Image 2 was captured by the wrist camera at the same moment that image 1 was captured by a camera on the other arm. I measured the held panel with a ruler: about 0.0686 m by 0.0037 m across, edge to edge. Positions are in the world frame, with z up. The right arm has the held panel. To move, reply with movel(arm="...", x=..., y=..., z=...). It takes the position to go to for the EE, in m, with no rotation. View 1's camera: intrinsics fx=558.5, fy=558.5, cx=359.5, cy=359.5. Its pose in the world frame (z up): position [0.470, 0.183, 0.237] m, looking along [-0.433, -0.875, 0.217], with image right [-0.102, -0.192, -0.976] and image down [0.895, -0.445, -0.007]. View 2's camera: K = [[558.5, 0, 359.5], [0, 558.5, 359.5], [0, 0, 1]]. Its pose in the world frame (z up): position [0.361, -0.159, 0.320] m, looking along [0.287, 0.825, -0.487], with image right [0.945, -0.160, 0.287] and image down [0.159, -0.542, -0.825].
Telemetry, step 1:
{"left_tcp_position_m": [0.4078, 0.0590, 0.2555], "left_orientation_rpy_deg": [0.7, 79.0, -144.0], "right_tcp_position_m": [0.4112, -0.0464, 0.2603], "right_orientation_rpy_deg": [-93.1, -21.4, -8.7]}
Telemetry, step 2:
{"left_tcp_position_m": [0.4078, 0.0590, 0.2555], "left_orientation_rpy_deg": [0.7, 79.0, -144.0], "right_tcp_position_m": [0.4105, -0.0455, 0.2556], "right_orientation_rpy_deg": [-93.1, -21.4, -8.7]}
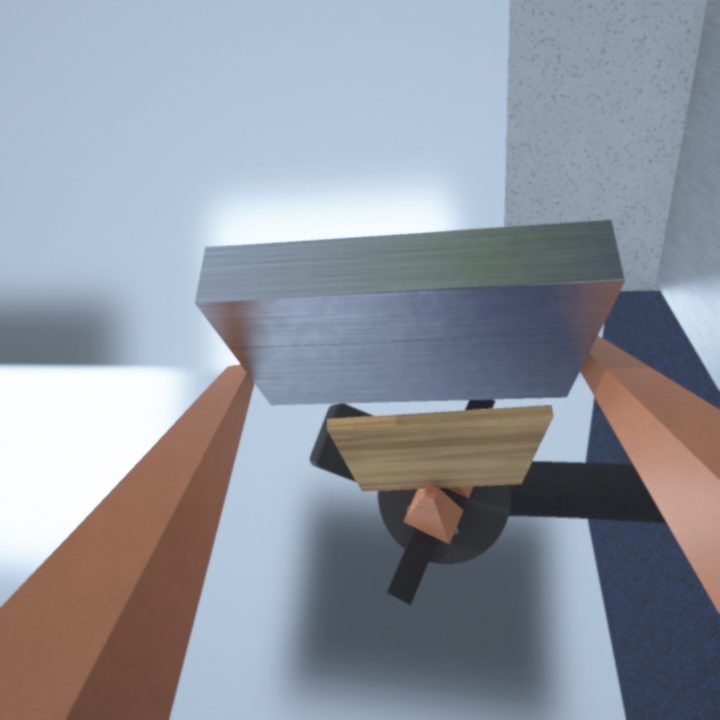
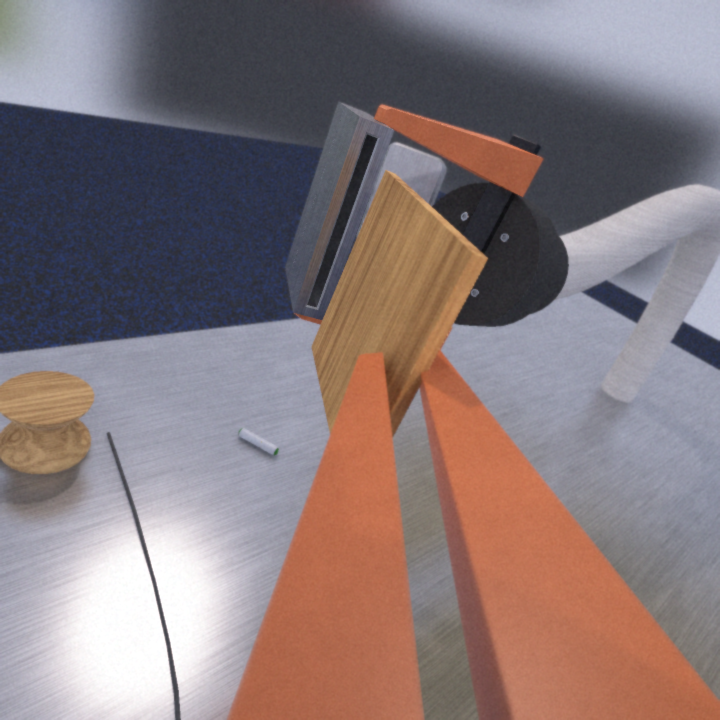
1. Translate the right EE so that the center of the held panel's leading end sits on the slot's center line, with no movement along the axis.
movel(arm="right", x=0.4087, y=-0.0451, z=0.2619)
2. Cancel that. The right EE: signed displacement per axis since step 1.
[-0.0007, 0.0009, -0.0047]
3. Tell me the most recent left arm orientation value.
[0.7, 79.0, -144.0]
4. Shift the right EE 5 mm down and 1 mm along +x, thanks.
movel(arm="right", x=0.4115, y=-0.0455, z=0.2506)
